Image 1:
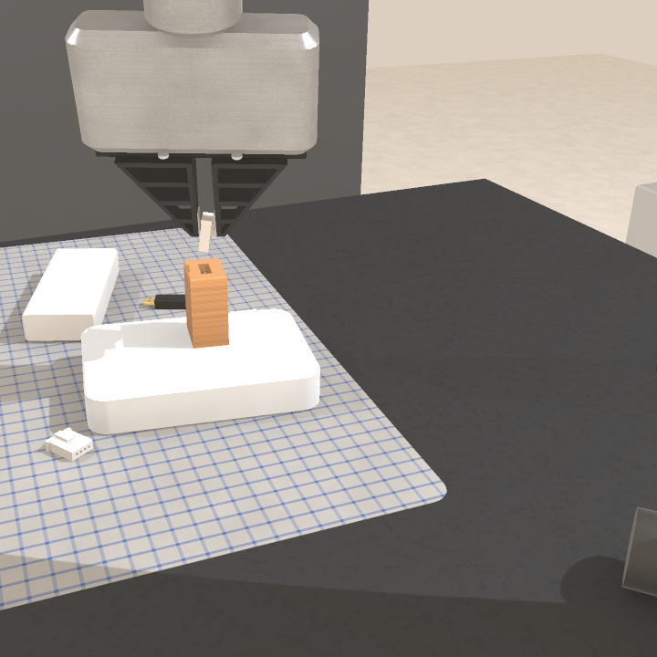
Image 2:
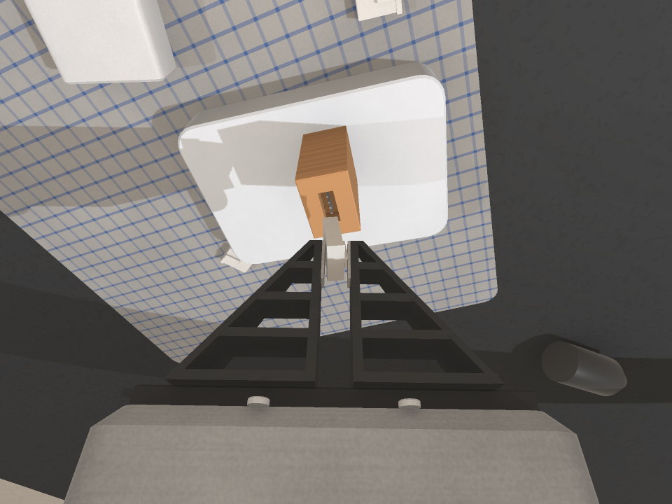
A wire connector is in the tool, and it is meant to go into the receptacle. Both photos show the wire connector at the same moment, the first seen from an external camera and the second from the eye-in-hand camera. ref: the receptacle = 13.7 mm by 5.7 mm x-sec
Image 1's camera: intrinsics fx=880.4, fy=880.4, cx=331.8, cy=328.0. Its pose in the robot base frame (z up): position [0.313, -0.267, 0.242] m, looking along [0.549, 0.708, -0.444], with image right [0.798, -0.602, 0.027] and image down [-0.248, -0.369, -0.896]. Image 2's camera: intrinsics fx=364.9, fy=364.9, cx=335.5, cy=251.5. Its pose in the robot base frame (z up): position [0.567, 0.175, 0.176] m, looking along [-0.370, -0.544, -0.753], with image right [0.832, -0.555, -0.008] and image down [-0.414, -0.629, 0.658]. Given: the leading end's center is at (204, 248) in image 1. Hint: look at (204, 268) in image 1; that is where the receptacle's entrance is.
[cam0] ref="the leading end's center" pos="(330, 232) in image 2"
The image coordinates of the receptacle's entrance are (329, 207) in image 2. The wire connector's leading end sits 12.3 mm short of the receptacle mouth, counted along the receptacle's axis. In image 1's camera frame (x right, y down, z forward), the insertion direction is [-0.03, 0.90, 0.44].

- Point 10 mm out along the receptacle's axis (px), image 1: (204, 250)
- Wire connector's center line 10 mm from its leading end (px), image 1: (206, 229)
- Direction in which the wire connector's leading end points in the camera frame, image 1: [-0.15, 0.91, 0.40]
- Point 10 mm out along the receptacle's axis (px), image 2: (328, 223)
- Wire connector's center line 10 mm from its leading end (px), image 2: (333, 249)
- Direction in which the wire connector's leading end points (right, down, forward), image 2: [-0.12, -0.62, 0.77]
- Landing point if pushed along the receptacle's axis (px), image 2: (330, 212)
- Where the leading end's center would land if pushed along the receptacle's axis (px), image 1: (205, 270)
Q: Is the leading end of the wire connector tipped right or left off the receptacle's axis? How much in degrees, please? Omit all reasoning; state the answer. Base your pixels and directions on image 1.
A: 7 deg left
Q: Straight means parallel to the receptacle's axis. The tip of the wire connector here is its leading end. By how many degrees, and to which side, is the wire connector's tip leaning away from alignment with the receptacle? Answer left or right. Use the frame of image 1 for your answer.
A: 7 degrees, left
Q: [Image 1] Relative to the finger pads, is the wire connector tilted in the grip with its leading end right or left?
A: Left
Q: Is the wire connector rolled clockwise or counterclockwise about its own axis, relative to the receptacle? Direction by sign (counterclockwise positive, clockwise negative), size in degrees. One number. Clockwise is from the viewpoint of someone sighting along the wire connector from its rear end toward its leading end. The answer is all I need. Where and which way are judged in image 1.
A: -13
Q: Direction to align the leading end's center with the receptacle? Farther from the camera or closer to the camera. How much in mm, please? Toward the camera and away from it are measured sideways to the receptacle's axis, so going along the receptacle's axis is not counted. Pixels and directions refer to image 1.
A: 2.0 mm farther
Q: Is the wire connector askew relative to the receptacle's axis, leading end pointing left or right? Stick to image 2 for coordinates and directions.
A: Left
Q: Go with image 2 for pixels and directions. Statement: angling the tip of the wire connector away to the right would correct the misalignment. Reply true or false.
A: true
